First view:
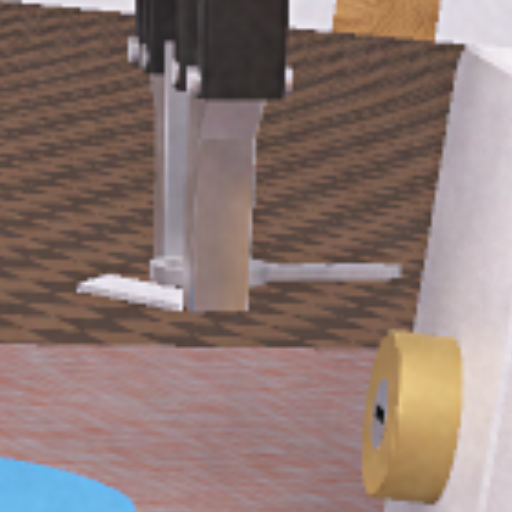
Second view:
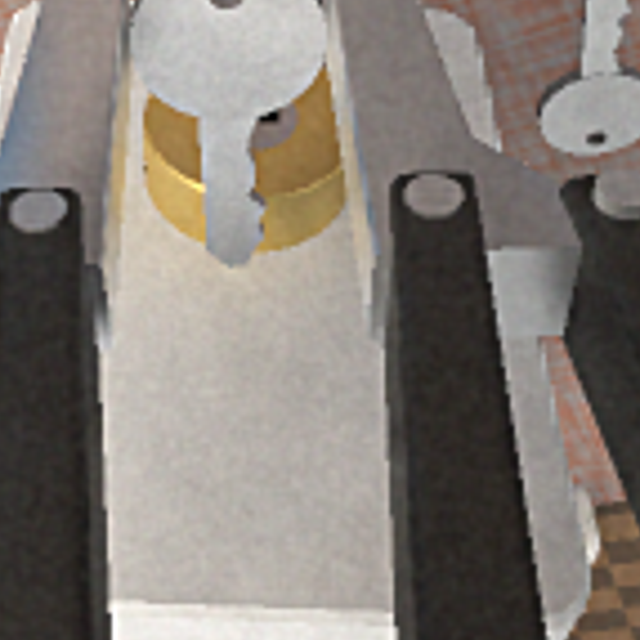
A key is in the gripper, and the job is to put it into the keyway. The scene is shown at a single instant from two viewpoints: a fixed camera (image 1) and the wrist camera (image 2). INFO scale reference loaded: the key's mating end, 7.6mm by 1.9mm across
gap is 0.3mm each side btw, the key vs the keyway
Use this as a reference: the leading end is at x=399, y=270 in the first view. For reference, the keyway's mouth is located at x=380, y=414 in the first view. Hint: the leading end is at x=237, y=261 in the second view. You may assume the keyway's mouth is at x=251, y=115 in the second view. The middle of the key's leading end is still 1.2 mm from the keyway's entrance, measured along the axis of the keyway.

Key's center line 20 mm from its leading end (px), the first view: x=293, y=271
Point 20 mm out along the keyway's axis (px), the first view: x=276, y=401
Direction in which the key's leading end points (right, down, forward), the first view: [0.98, -0.03, 0.17]
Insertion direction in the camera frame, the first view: [0.99, 0.10, 0.14]
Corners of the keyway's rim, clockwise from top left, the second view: x=223, y=109, x=278, y=110, x=279, y=122, x=223, y=121
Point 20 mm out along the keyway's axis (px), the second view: x=258, y=12
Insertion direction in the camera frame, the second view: [-0.01, 0.71, 0.71]
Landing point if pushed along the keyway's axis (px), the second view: x=237, y=267
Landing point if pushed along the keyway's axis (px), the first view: x=405, y=271

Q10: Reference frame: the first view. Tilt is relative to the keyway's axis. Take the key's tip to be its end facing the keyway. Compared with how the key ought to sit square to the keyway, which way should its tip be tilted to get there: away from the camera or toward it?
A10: Toward it

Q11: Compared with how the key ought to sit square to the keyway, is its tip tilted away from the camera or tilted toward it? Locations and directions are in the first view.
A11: Away from the camera

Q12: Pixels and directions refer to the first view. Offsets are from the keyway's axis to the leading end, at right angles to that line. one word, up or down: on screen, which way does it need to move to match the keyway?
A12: down

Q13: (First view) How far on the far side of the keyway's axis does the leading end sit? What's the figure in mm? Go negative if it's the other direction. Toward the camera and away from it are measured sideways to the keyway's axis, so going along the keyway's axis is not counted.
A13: -7

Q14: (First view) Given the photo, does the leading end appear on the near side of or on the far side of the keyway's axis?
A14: Near side

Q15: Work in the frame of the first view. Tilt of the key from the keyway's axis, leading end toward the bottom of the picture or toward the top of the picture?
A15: Up

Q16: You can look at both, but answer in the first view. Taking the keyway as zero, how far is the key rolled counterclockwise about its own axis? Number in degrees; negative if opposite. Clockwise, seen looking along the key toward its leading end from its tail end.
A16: 2
